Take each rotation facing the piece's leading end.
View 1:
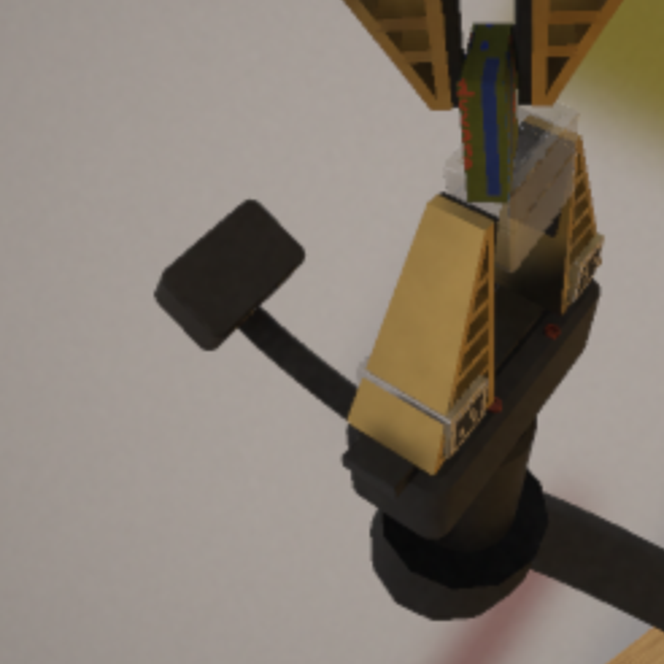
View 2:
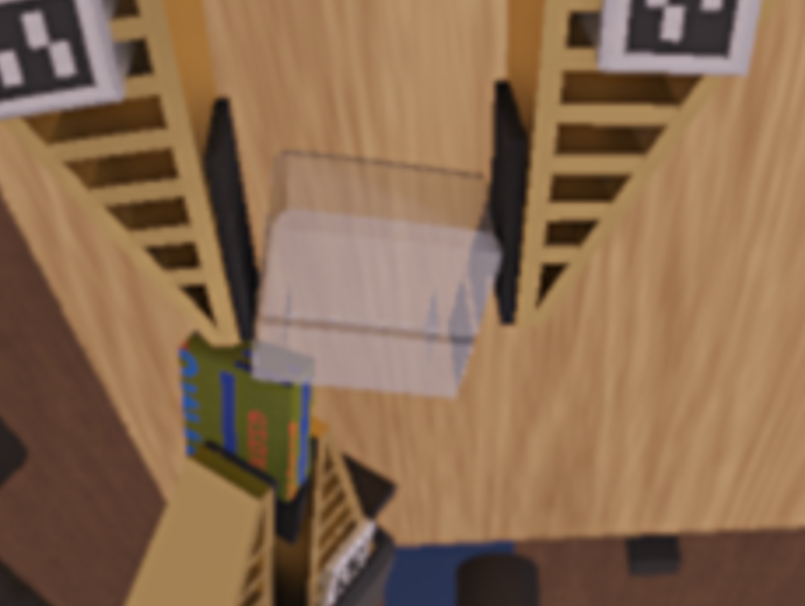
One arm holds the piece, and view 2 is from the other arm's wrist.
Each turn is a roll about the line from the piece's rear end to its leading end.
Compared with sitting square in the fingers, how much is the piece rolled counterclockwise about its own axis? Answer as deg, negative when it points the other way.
7
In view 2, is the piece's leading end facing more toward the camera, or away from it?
Toward
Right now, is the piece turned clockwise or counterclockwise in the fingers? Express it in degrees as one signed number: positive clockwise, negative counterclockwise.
-7
